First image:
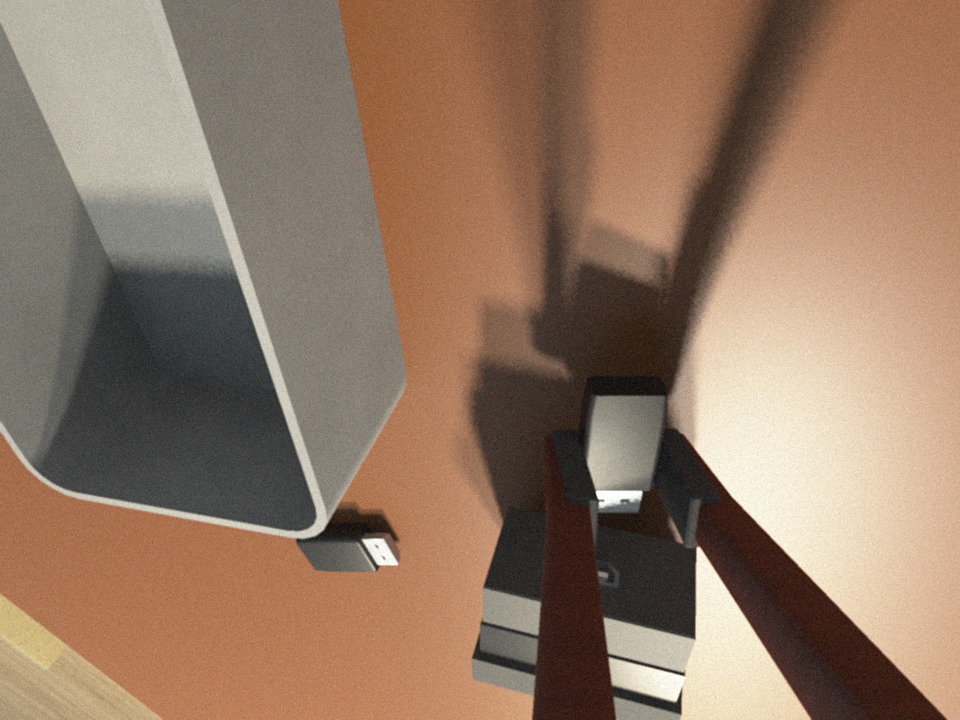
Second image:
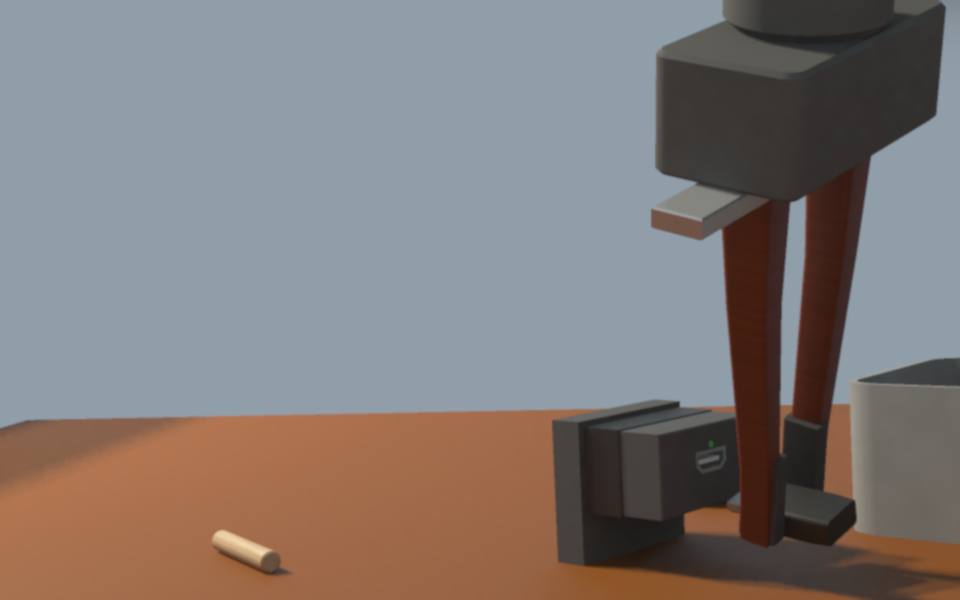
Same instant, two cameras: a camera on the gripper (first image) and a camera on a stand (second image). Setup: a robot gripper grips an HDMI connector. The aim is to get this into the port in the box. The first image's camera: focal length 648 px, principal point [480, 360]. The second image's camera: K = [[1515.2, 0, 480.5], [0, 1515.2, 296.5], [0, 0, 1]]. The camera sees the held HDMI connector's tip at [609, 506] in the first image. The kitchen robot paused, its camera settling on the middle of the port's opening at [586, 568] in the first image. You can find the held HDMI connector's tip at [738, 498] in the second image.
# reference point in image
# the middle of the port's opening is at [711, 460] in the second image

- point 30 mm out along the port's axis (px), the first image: [599, 488]
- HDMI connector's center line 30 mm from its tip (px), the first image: [623, 410]
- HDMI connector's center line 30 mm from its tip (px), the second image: [822, 518]
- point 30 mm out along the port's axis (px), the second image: [790, 467]
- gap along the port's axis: 12 mm
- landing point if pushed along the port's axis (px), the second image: [706, 495]
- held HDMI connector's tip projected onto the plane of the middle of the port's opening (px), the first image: [603, 537]

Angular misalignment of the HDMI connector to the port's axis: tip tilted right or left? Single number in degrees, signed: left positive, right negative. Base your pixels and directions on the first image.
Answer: -1

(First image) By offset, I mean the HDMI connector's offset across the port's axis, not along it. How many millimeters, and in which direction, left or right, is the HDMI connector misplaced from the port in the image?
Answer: 3 mm, right

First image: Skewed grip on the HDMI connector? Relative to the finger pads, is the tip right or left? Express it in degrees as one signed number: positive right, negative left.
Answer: -1

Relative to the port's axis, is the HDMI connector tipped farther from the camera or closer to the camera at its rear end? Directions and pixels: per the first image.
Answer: farther

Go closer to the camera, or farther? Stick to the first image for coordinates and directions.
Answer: Closer.

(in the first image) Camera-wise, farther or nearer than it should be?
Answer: Farther

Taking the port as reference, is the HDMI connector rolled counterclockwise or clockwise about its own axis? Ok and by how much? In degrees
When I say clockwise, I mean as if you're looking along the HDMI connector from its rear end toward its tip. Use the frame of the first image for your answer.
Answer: counterclockwise, 16°

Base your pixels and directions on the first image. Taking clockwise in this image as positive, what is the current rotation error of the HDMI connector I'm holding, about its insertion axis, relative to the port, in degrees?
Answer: -16°
